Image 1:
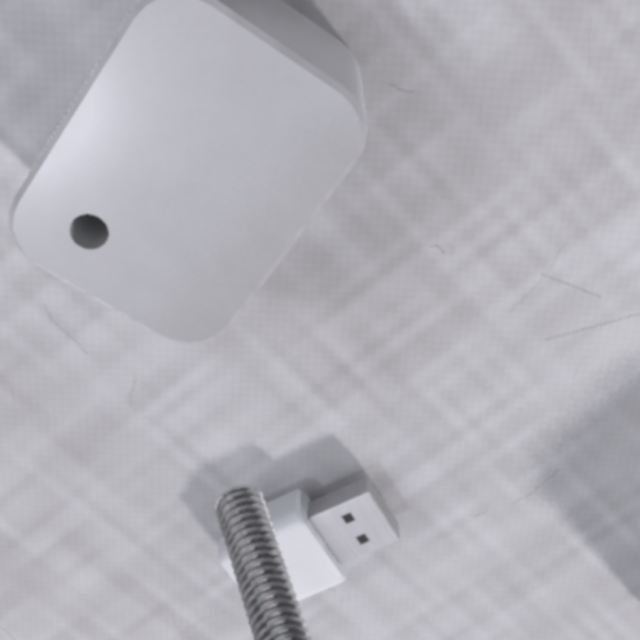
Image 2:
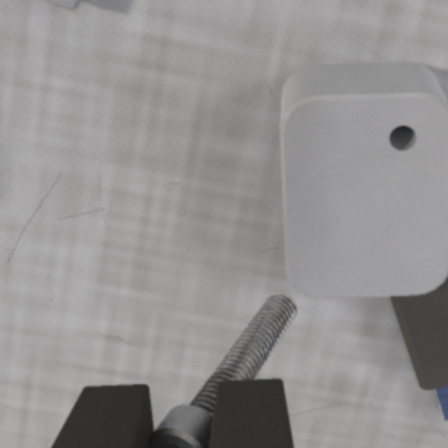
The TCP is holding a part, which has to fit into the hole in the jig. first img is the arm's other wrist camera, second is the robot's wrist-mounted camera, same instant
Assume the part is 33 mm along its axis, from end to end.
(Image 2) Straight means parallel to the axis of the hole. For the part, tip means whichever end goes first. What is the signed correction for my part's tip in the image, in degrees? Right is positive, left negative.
-20°
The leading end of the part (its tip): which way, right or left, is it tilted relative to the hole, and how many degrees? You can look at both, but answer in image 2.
Right, 20°
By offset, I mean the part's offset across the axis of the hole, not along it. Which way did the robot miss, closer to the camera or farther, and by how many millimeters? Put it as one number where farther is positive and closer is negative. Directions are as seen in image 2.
+4.7 mm
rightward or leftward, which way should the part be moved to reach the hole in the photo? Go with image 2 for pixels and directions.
rightward
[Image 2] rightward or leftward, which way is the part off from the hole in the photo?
leftward
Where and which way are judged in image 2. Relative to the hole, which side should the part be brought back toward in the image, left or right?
Right
